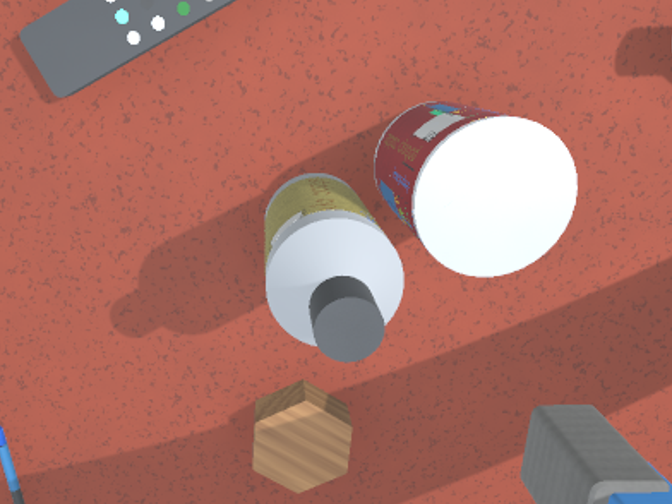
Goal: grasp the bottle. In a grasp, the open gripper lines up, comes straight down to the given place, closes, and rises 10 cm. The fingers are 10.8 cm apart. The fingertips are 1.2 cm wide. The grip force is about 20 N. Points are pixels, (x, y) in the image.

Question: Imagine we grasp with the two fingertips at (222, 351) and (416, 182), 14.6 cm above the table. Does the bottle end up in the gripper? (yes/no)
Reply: no
